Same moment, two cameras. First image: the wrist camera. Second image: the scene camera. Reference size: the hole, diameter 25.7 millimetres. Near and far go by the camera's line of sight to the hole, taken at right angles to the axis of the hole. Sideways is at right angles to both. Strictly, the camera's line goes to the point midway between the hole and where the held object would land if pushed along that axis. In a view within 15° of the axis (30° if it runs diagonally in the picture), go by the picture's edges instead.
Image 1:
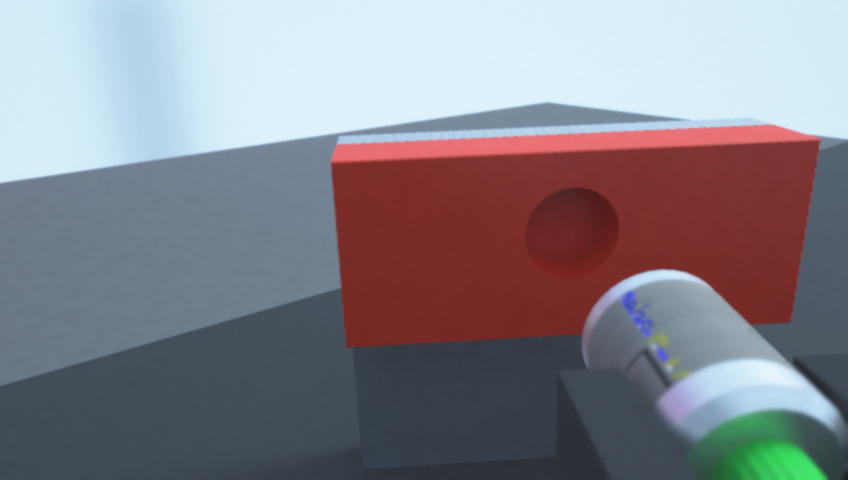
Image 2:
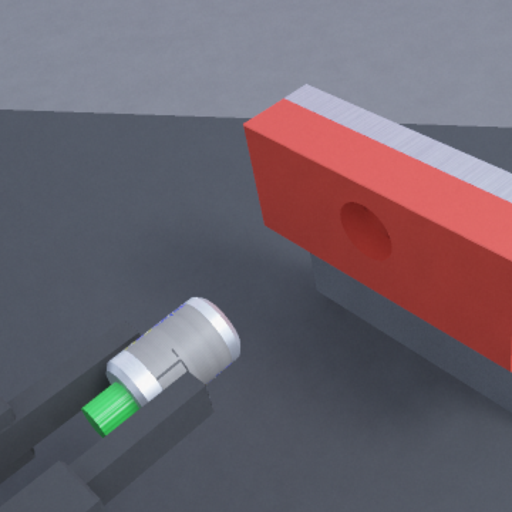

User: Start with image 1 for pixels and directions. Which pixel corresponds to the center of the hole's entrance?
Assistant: [572, 233]
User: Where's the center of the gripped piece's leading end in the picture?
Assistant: [649, 330]
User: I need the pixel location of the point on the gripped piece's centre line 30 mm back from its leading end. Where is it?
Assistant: [732, 444]
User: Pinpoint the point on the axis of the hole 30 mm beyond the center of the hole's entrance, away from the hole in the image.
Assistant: [607, 276]
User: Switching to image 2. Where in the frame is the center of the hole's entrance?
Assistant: [365, 231]
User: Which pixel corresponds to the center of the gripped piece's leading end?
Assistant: [219, 324]
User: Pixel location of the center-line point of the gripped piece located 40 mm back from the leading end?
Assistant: [118, 405]
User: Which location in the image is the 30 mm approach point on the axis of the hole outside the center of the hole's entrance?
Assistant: [308, 277]
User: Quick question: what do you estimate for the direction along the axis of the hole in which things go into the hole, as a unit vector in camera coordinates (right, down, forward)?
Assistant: [0.67, -0.51, 0.54]
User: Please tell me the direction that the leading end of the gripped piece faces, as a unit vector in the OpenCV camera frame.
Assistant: [0.68, -0.53, 0.51]
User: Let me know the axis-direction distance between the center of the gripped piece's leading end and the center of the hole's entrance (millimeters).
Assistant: 66.0 mm
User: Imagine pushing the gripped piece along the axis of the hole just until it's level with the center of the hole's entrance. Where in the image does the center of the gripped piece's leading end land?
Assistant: [355, 217]
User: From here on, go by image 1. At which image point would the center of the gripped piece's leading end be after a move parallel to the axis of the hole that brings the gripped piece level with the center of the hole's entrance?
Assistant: [556, 217]
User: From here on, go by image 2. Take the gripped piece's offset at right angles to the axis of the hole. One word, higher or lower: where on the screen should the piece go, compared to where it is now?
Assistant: lower
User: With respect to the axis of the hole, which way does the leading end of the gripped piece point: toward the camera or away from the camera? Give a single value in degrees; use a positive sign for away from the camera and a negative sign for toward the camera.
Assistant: -2
